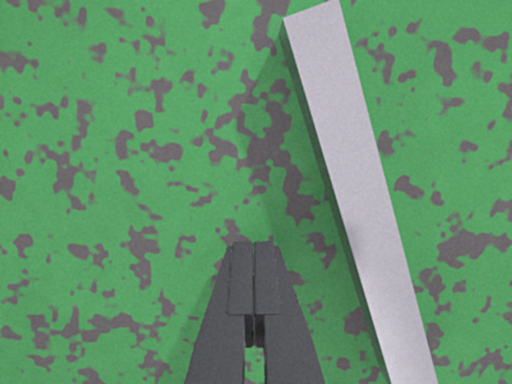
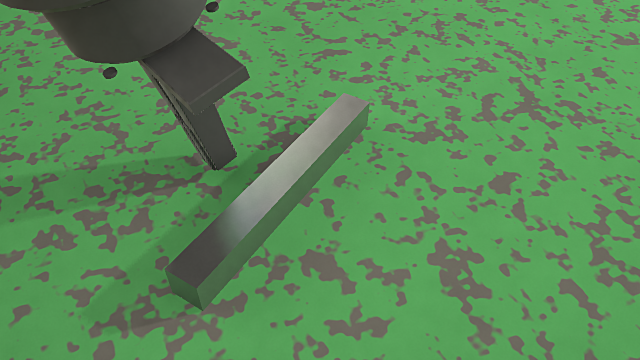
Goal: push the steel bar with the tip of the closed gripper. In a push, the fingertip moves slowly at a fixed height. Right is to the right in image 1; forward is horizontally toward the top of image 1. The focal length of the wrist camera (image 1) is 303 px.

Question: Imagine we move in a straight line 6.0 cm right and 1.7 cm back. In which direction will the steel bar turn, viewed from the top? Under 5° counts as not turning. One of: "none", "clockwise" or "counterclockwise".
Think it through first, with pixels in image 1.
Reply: The push goes from (253, 256) to (408, 295).
In image 1, it goes mostly right.
The center of mass is at (363, 223).
The push's line passes below the center of mass.
Pushing right, below the center of mass, turns it counterclockwise.
Answer: counterclockwise
